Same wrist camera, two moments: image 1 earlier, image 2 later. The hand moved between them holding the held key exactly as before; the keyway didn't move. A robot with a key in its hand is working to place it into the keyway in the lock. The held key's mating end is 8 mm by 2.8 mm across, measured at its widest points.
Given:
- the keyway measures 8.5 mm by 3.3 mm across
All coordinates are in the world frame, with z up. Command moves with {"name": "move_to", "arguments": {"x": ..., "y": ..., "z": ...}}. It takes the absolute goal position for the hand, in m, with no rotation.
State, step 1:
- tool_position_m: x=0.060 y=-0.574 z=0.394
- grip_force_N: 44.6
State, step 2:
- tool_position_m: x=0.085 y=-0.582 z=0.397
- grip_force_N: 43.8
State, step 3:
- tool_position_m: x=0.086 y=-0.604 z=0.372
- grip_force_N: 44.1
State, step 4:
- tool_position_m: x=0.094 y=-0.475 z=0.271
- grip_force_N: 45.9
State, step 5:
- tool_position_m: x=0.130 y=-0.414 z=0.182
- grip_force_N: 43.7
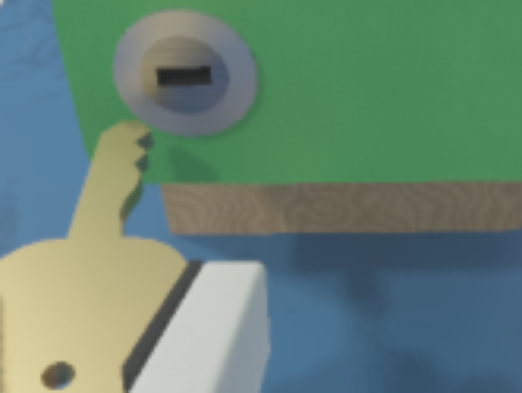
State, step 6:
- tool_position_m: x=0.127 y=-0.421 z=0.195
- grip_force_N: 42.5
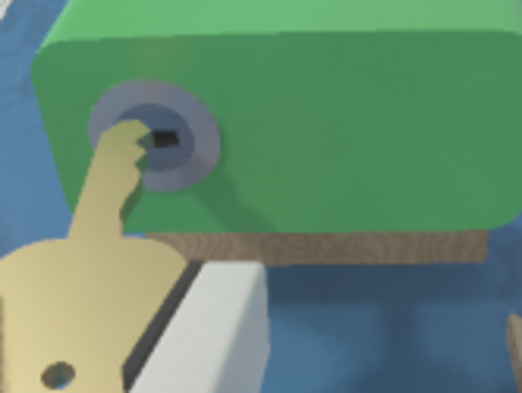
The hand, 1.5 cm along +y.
{"name": "move_to", "arguments": {"x": 0.127, "y": -0.406, "z": 0.195}}

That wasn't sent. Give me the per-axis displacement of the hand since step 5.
x=-0.003 y=-0.007 z=0.013
